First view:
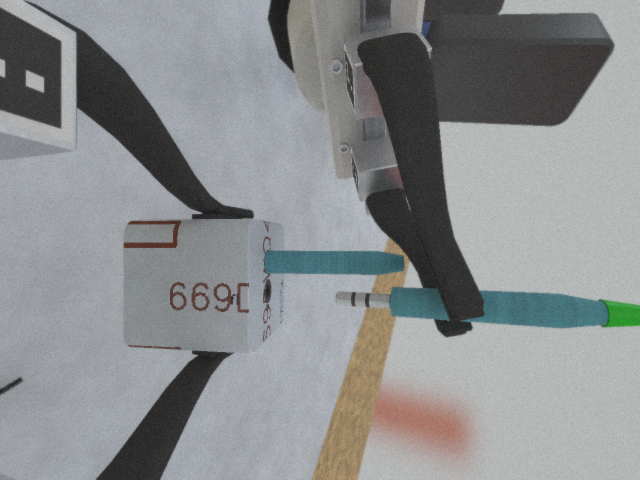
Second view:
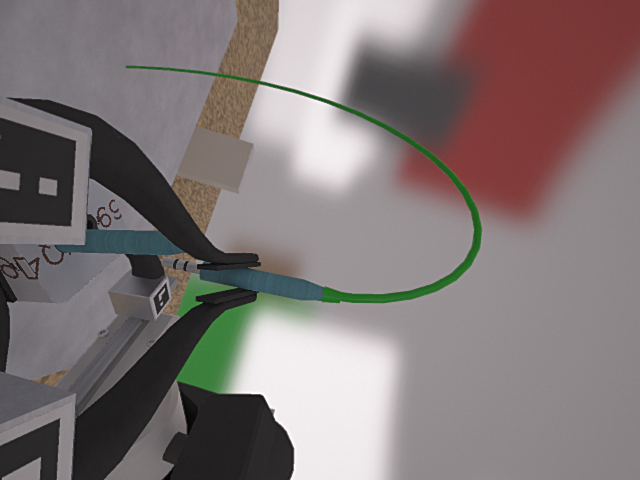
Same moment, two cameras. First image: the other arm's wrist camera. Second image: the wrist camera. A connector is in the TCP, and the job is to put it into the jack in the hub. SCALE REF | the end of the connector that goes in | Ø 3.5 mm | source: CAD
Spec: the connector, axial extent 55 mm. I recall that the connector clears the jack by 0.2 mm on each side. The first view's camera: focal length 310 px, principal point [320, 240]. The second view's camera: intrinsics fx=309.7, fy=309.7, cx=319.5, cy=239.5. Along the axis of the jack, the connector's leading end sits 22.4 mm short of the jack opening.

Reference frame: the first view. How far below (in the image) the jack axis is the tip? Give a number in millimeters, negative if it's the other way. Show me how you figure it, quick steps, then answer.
Tip at [336, 298], jack at [267, 291]
Gap along the axis ≈ 22.4 mm
Pushed straight in, it lands at [253, 296]
Its miss has a component of 5.4 px down in the image
Scale that way ≈ 3.53 px/mm
Offset = 5.4 / 3.53 = 1.5 mm
So: 1.5
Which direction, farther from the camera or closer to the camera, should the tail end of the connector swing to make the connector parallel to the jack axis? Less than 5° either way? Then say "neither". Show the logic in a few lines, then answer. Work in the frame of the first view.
If it were straight, the connector would be seen about 85° from end-on
It's seen about 74° from end-on
Its tail end leans 85 - 74 = 11° closer to the camera, so its tip points farther from the camera
So: Farther
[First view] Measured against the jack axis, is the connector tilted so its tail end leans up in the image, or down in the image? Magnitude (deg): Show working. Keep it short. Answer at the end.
Tip at [336, 298]
50 mm back along its center line: [573, 311]
If it were straight, that would be at [549, 303]
The difference has a component of 6.4 px down in the image
At about 4.7 px/mm, that's 6.4 / 4.7 = 1.4 mm
Its tail end leans asin(1.4 / 50) = 2° that way, so its tip points up in the image
So: Down, 2°
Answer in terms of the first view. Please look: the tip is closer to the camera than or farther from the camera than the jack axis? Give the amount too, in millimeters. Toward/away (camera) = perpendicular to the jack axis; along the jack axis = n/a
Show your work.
The first view: tip at [336, 298], jack at [267, 291]
The second view: tip at [163, 261], jack at [87, 225]
Let g be the gap along the axis, d the offset away from the first view's camera, and s the offset downward in the first view
s ≈ 1.5 mm
In the first view it looks 17.5 mm out along the axis: 0.96 g + 0.29 d = 17.5
In the second view it looks 11.7 mm across the axis (down is positive): -0.94 d - 0.35 s = 11.7
Solving: g = 22.2 mm, d = -13.0 mm
So: Closer, 13.0 mm
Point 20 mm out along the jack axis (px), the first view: [332, 292]
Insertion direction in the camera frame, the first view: [-0.99, 0.00, 0.14]
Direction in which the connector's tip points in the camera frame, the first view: [-0.94, 0.01, 0.33]
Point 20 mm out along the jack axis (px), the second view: [144, 226]
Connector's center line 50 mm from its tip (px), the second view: [309, 291]
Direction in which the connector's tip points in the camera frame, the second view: [-0.98, -0.20, 0.02]
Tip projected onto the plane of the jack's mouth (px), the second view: [103, 259]
